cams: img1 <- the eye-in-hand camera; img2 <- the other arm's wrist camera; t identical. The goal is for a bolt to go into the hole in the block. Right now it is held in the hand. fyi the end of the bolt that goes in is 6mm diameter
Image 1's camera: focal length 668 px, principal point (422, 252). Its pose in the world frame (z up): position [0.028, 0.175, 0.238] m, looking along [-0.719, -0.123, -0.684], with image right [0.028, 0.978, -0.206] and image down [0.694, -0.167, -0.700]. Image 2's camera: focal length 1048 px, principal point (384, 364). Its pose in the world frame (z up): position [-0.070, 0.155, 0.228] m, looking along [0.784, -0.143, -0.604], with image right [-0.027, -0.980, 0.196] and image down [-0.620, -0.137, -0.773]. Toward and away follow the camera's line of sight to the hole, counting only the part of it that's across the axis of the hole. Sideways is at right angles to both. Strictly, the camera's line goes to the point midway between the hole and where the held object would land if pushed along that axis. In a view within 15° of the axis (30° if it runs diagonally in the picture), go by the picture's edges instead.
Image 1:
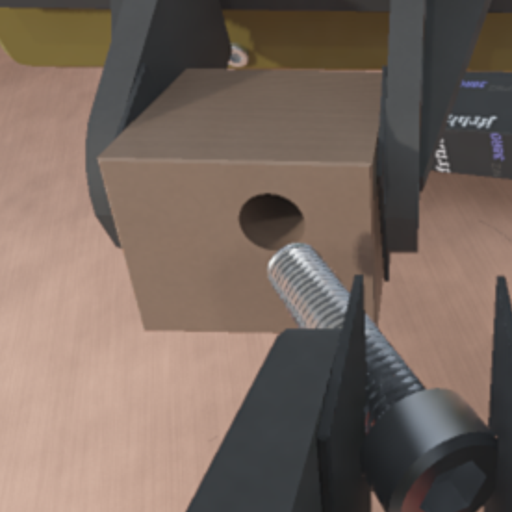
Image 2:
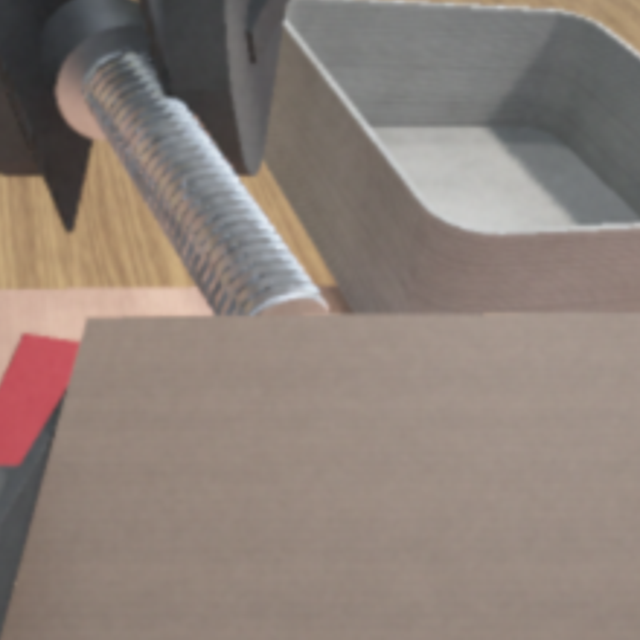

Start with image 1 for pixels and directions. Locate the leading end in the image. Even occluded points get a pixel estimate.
(294, 266)
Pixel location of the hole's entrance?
(272, 222)
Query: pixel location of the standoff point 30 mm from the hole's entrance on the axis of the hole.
(189, 426)
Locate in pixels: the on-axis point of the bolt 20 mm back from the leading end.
(376, 382)
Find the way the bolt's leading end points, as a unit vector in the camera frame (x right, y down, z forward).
[-0.48, -0.46, 0.75]
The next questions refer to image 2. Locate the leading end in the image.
(285, 333)
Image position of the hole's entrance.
(341, 408)
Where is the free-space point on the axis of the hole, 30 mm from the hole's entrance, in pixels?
(357, 71)
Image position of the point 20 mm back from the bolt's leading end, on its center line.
(157, 139)
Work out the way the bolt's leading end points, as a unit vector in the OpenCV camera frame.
[0.48, 0.67, -0.56]
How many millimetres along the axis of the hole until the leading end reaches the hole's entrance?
6.6 mm
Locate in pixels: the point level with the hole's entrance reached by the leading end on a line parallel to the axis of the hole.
(276, 425)
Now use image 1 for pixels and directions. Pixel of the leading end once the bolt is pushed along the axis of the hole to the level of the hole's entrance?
(304, 234)
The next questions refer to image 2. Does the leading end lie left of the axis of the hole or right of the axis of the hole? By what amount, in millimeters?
3.3 mm left
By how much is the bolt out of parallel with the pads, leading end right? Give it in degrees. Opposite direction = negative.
29.6
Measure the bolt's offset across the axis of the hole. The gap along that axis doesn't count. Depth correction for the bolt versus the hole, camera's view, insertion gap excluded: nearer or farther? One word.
nearer
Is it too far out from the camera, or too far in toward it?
Too far out from the camera, 1.9 mm.
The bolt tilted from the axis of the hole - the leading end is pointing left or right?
Right
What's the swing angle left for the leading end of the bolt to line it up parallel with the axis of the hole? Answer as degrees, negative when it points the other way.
29.5
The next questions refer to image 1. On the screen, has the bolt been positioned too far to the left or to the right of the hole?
It has been positioned too far to the right.
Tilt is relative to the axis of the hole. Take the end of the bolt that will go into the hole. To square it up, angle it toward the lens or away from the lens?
Toward the lens
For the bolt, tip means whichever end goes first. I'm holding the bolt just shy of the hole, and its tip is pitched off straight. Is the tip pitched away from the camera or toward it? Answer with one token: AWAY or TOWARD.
AWAY
